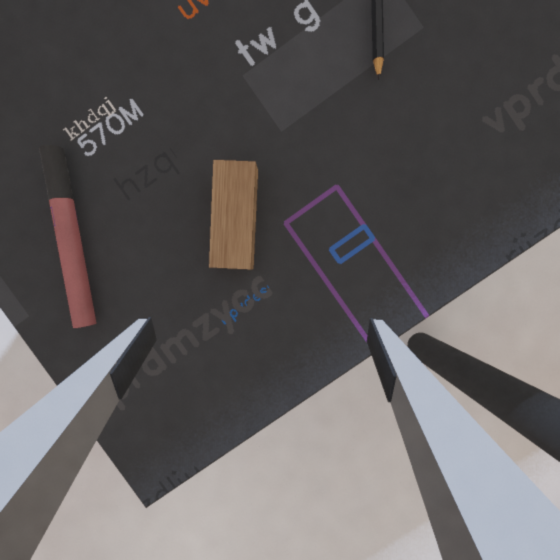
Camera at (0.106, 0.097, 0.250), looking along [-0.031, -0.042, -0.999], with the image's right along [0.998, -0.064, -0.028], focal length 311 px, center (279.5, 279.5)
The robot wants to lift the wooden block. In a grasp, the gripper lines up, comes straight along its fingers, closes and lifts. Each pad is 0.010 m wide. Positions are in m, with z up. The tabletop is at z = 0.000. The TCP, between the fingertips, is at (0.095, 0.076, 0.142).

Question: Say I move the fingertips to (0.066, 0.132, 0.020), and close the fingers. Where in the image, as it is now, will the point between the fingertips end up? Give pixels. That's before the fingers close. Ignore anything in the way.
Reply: (231, 222)

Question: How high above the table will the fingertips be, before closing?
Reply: 0.020 m

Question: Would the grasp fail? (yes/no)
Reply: no

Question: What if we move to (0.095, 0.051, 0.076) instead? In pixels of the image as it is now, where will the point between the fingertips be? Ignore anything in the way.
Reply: (273, 348)

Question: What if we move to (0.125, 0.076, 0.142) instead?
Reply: (345, 324)
